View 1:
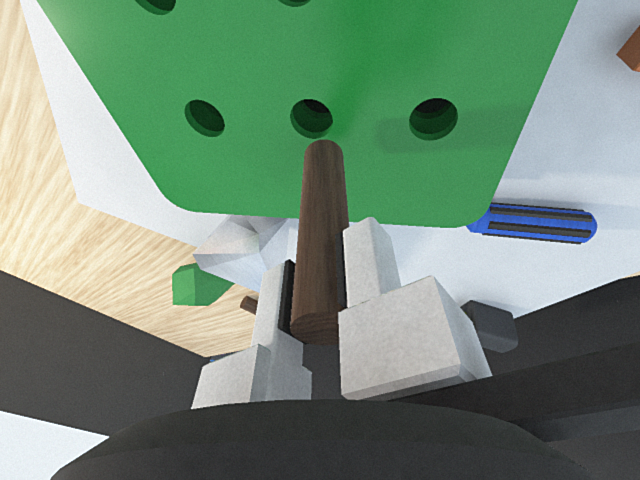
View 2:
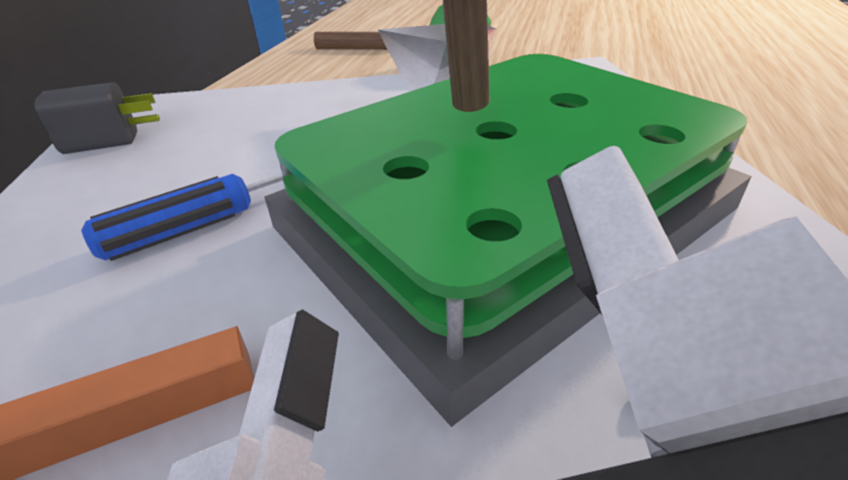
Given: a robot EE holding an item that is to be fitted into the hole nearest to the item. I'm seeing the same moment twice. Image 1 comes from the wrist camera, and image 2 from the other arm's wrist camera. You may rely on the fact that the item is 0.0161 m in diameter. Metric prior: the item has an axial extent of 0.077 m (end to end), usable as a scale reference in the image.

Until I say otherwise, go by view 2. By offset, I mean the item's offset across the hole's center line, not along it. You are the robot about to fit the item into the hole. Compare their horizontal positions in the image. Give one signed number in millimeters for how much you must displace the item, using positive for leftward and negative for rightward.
-11.3 mm
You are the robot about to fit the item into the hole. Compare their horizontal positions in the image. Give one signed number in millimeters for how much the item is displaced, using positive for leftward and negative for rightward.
+11.3 mm
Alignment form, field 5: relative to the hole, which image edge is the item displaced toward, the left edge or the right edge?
Left edge
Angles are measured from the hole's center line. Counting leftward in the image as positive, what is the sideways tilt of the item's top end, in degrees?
4°
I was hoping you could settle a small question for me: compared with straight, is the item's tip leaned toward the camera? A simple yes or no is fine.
No
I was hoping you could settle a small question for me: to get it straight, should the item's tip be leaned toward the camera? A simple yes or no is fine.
Yes
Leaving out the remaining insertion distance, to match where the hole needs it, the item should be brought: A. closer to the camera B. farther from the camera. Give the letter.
A
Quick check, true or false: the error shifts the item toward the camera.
False
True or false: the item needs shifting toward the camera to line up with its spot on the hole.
True
